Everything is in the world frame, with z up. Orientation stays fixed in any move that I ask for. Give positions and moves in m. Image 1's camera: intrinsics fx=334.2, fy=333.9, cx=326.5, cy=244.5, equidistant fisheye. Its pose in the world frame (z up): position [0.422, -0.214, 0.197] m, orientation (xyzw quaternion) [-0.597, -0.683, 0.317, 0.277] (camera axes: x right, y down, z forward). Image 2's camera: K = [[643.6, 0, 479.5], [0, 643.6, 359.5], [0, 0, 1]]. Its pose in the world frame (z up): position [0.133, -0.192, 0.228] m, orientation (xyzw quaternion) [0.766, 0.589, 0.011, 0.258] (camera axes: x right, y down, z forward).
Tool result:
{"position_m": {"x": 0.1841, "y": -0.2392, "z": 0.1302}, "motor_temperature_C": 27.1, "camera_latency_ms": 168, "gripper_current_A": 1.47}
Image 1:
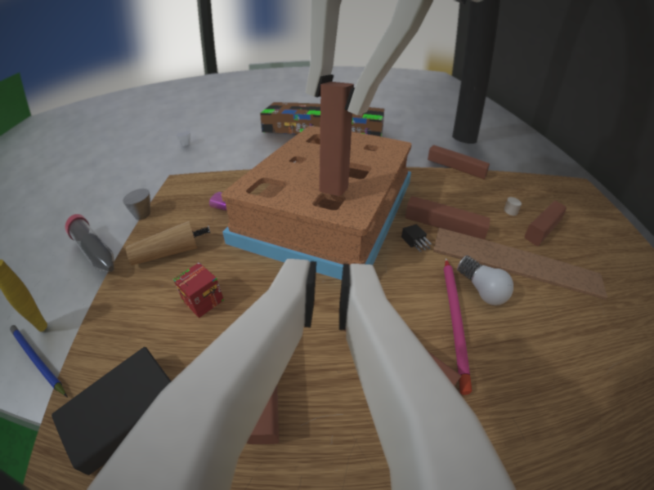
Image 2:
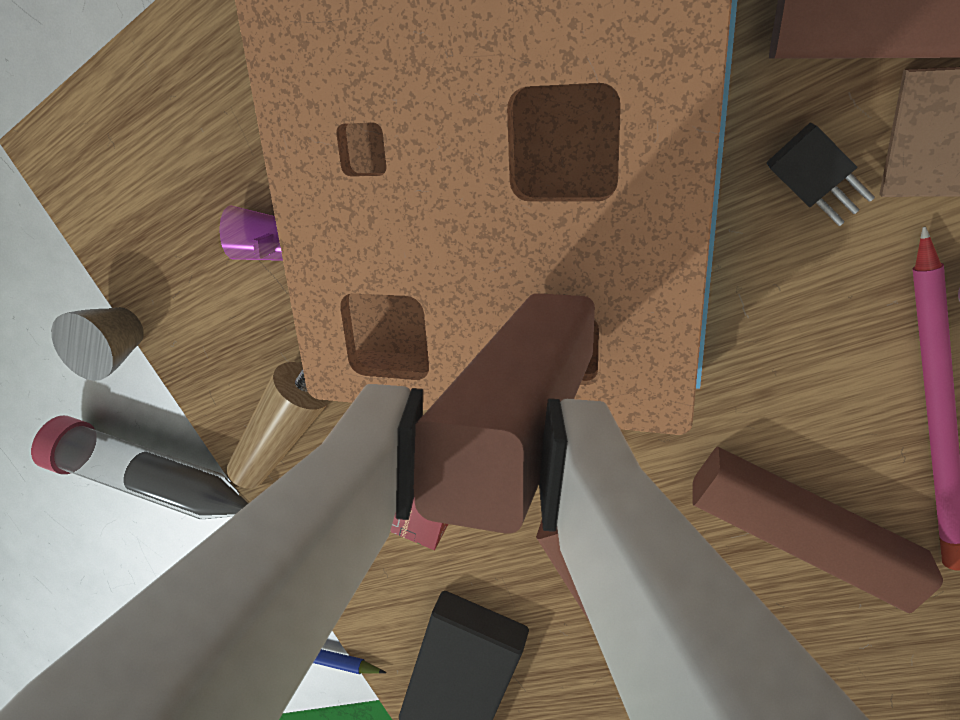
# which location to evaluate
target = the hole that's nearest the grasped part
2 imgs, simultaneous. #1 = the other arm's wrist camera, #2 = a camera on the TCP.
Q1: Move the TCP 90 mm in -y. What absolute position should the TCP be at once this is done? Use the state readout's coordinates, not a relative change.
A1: {"x": 0.1841, "y": -0.3292, "z": 0.1302}

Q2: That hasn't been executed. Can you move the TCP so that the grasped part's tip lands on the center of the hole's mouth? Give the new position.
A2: {"x": 0.1930, "y": -0.2418, "z": 0.1242}
